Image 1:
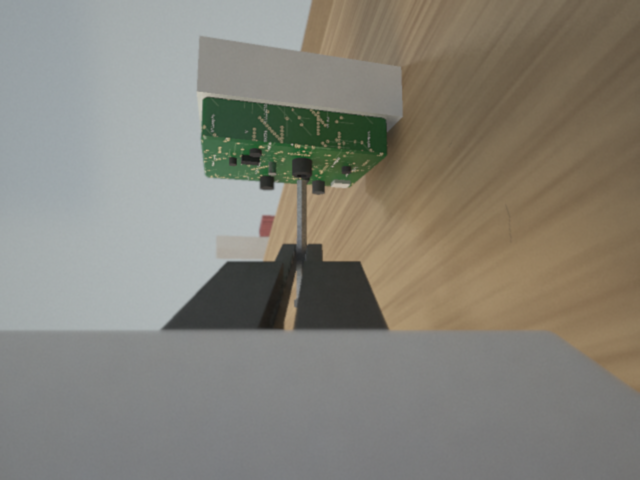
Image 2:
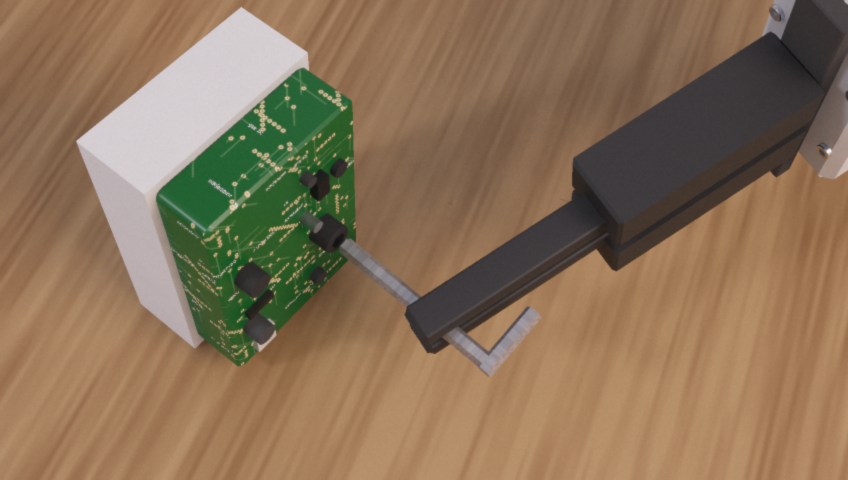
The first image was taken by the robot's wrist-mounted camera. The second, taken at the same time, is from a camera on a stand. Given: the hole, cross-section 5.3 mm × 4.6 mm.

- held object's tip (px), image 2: [344, 244]
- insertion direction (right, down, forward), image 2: [-0.78, -0.56, 0.29]
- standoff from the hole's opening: 2.1 mm
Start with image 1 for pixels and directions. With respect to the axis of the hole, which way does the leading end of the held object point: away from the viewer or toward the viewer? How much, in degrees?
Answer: 3° toward
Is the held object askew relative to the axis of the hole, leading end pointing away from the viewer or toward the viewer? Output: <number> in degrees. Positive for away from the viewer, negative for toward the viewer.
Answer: -3
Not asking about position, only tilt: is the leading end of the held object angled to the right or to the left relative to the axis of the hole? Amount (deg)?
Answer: 0°
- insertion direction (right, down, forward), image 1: [0.00, -0.99, 0.15]
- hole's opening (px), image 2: [338, 240]
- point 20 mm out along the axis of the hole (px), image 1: [301, 220]
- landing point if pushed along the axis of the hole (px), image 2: [338, 240]
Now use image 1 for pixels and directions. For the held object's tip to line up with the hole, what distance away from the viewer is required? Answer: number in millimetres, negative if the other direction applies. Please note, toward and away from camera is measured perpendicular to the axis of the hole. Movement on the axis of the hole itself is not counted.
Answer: 0.0
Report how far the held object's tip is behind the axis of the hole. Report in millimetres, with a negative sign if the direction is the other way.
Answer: 0.0
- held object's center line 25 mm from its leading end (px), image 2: [410, 299]
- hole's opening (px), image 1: [302, 175]
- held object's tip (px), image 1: [301, 180]
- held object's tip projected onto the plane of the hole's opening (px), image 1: [301, 175]
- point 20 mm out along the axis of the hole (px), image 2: [393, 281]
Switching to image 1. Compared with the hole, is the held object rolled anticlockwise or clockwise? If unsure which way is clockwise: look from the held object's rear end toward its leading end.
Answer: anticlockwise
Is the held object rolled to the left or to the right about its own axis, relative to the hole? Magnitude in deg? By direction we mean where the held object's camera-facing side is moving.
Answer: 14° left
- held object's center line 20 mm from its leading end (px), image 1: [301, 225]
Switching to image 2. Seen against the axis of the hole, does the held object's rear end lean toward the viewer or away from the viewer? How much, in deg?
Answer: 0°
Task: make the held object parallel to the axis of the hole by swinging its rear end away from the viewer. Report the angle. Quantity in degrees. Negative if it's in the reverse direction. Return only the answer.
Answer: 0
